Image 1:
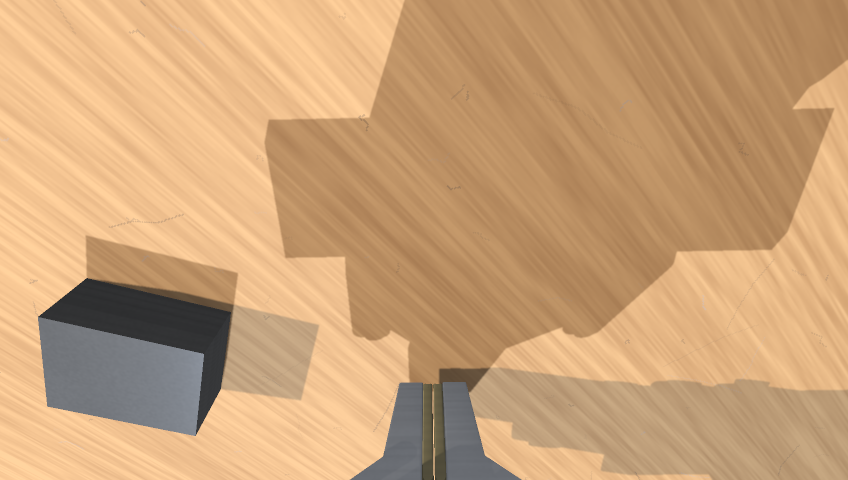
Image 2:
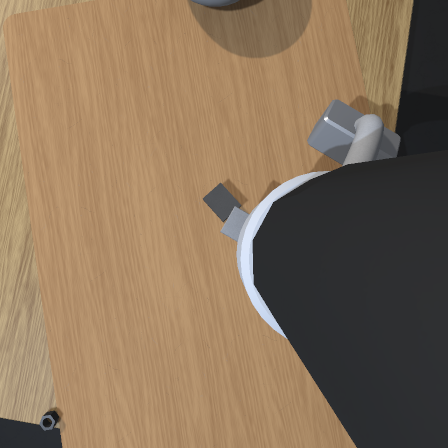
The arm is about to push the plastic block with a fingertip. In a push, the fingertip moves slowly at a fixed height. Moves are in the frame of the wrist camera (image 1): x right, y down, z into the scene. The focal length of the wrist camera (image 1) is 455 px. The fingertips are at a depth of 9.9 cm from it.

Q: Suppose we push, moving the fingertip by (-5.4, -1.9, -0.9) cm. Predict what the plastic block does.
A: It slides, and turns counterclockwise by about 30° (seen from above).

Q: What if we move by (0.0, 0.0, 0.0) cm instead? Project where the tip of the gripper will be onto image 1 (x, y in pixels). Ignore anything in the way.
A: (432, 405)

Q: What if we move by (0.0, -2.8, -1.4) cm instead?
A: (434, 282)
